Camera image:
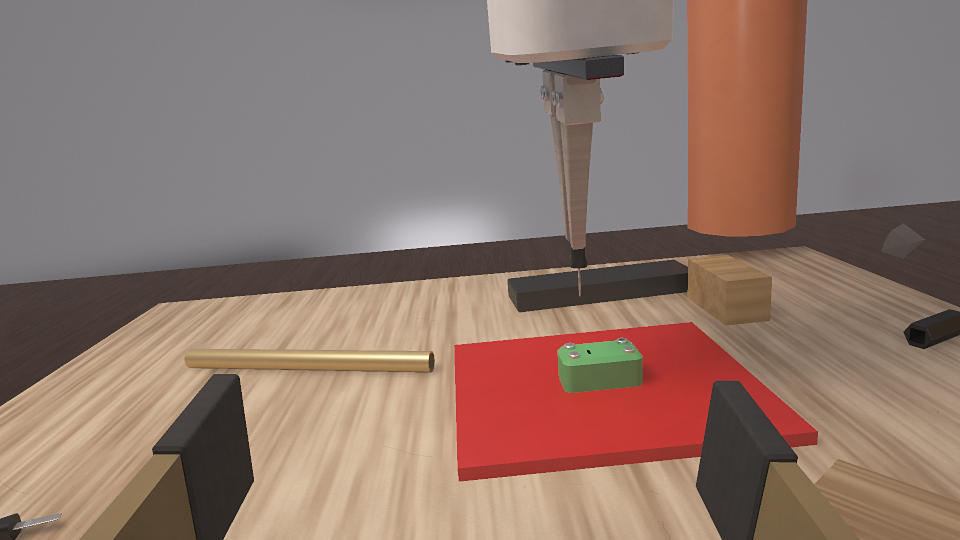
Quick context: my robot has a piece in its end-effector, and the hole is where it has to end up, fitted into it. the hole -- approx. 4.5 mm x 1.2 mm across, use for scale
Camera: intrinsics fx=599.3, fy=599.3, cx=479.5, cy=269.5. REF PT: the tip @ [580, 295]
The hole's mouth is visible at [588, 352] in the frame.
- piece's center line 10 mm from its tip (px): [579, 273]
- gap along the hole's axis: 26.1 mm
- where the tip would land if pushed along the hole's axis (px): [582, 352]
